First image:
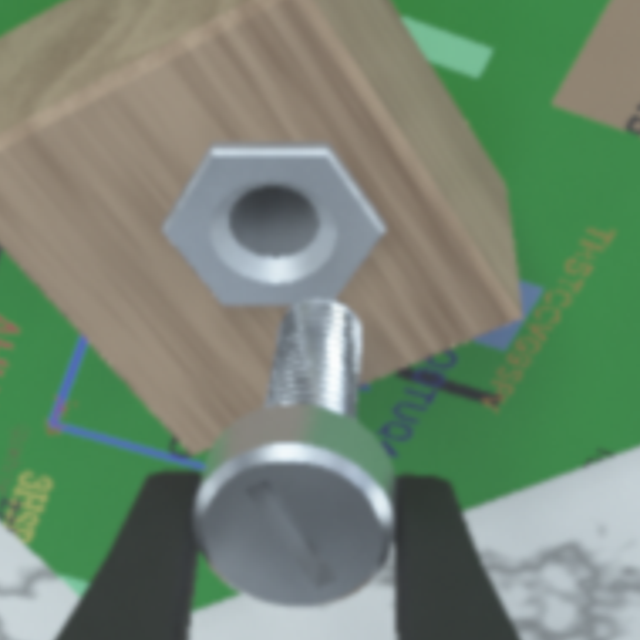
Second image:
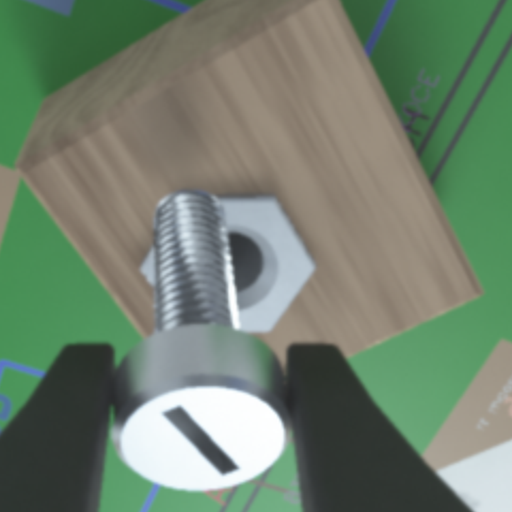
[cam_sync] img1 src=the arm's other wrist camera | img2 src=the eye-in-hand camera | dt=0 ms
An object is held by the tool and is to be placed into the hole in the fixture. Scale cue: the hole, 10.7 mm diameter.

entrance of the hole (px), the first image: (273, 232)
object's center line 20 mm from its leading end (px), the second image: (195, 318)
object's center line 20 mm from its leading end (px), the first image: (307, 425)

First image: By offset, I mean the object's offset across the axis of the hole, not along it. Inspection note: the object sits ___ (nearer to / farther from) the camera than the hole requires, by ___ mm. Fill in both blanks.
Farther from, 11 mm

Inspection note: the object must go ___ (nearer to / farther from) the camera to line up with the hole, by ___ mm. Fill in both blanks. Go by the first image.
Nearer to, 11 mm

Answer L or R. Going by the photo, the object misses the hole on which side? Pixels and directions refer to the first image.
R

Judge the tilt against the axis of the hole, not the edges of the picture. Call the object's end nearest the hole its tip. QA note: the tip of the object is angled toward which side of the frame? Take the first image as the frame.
Right

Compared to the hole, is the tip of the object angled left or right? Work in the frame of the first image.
Right.
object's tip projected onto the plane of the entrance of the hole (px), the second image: (189, 201)
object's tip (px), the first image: (320, 332)
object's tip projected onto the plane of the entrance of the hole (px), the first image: (321, 306)
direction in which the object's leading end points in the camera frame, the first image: [0.07, -0.45, 0.89]
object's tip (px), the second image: (189, 216)

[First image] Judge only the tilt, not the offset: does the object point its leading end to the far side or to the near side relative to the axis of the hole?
far side

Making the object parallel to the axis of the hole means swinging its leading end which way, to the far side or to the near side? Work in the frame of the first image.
near side
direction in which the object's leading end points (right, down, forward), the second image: [-0.04, -0.69, 0.72]
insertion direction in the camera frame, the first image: [0.03, -0.62, 0.78]
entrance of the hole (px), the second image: (228, 269)
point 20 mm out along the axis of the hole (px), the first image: (263, 347)
